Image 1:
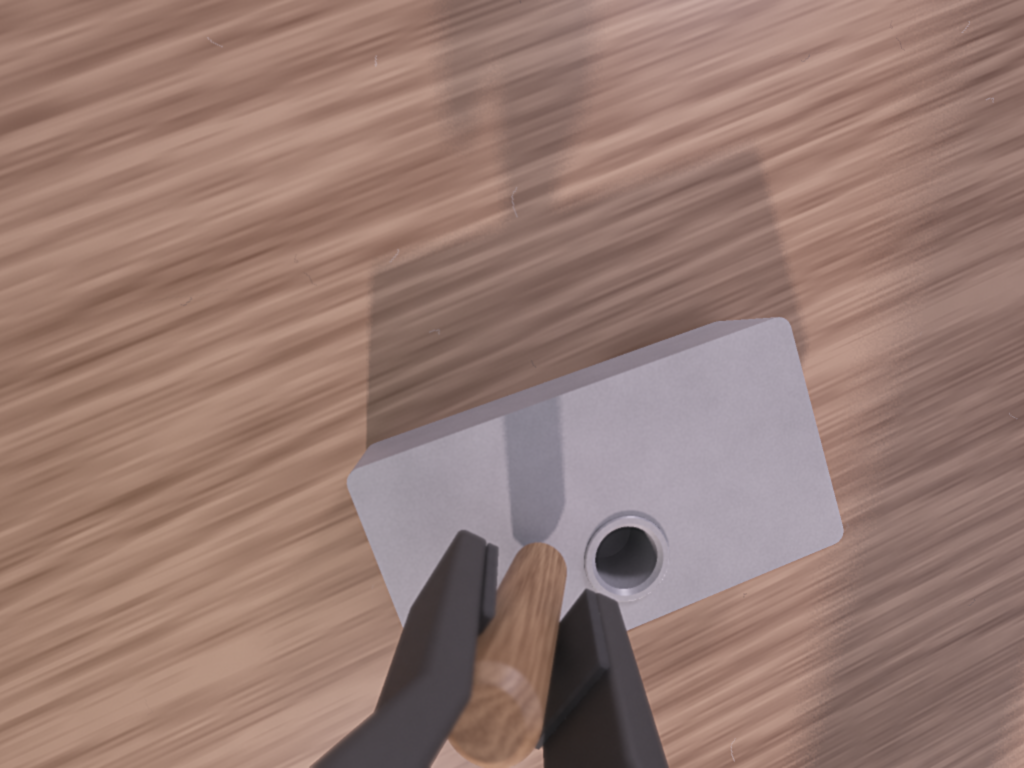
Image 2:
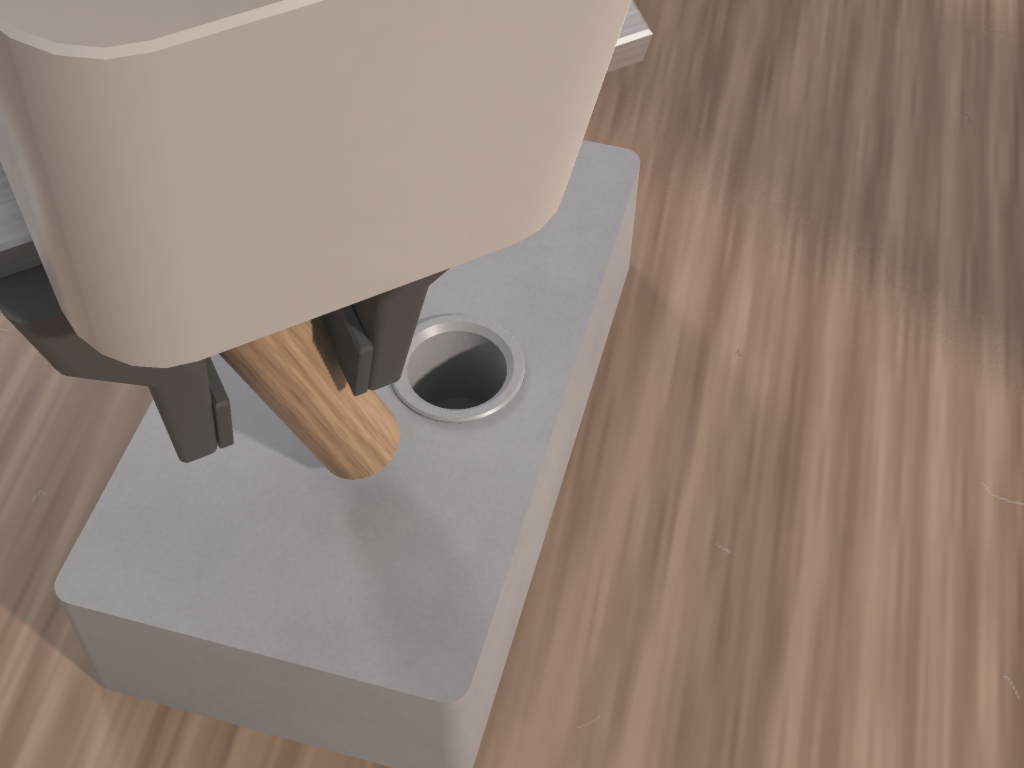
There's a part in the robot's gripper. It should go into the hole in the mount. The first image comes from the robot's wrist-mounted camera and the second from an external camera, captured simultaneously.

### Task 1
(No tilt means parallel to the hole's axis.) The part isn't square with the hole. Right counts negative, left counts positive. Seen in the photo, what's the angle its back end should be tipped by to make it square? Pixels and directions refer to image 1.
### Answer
-17°

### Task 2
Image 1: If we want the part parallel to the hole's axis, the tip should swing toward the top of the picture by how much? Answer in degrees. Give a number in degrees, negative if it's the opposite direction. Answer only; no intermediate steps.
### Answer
8

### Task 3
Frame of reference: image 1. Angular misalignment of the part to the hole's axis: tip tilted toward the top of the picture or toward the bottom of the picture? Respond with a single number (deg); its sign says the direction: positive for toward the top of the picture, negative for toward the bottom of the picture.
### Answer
-8
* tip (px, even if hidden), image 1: [540, 568]
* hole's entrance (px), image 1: [628, 559]
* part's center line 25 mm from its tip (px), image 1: [527, 606]
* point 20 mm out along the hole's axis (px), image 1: [659, 597]
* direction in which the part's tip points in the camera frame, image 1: [0.16, 0.05, 0.99]
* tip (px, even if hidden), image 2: [363, 445]
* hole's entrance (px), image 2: [456, 365]
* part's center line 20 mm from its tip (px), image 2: [317, 391]
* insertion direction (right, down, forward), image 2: [-0.01, 0.61, 0.79]
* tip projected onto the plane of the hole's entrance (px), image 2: [365, 457]
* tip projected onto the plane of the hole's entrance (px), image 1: [537, 561]

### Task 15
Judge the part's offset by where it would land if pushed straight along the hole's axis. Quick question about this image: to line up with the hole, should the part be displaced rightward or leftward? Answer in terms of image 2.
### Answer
It should be displaced rightward.

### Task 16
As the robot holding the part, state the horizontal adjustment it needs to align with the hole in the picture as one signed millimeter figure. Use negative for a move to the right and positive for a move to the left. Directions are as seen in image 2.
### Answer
-16.9 mm
